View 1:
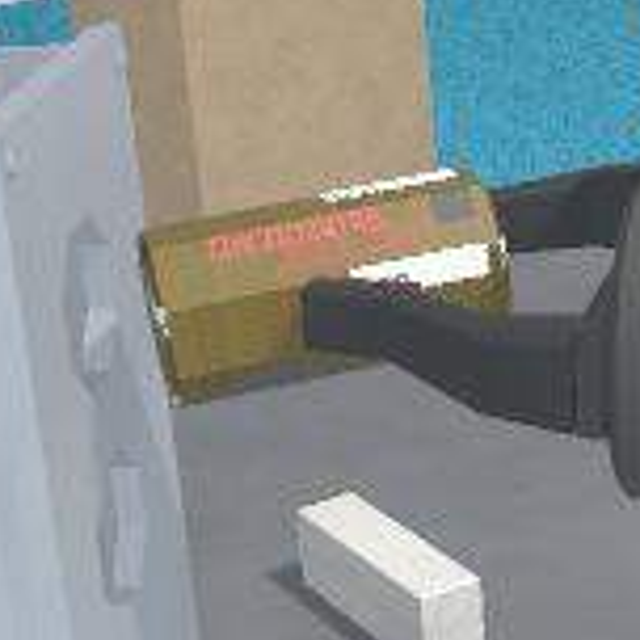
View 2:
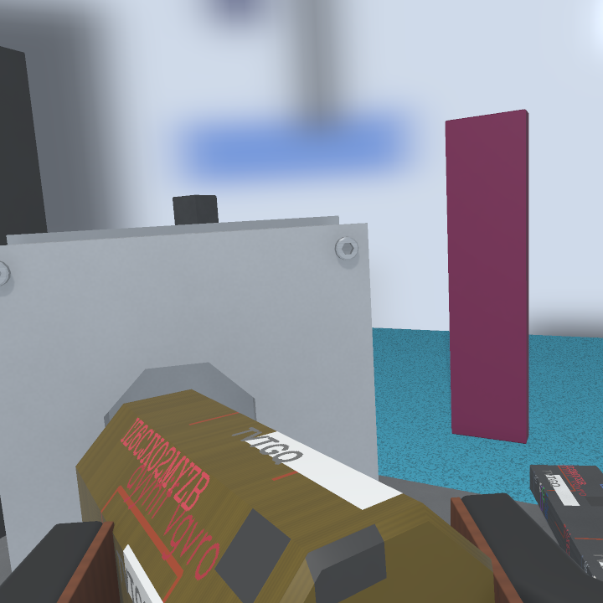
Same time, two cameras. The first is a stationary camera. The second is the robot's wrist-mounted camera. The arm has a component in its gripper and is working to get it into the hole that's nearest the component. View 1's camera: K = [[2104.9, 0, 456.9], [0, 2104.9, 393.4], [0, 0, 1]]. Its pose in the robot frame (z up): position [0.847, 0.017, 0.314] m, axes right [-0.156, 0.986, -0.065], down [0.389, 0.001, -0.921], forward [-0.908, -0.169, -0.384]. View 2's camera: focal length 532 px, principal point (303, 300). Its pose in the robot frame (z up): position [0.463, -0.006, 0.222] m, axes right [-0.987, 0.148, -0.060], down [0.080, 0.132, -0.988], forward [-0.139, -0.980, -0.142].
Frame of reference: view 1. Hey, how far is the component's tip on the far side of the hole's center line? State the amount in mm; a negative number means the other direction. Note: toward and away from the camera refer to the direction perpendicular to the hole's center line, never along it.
-2.7

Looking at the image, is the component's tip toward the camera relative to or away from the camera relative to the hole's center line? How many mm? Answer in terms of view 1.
toward, 2.7 mm

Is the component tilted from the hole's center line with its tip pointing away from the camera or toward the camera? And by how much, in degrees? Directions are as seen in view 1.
toward, 18.7 deg

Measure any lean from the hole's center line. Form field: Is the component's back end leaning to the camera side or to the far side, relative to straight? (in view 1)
The back end leans 18.7° to the far side.

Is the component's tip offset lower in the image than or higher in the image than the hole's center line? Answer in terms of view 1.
lower

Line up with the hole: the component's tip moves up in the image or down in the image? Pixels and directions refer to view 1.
up
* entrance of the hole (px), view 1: (90, 305)
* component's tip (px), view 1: (154, 320)
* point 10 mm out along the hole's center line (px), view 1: (139, 304)
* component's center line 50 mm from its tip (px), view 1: (402, 269)
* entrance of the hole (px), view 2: (184, 436)
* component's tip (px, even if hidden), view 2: (165, 474)
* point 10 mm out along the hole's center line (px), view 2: (183, 454)
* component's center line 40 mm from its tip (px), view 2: (255, 564)
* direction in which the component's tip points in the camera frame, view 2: [-0.53, -0.03, 0.85]
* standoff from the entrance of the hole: 13.6 mm
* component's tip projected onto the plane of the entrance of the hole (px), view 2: (168, 447)
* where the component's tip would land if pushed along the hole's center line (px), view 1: (86, 321)

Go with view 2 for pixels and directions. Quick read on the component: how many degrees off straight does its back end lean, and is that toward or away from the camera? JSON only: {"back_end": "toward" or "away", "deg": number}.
{"back_end": "toward", "deg": 7.2}
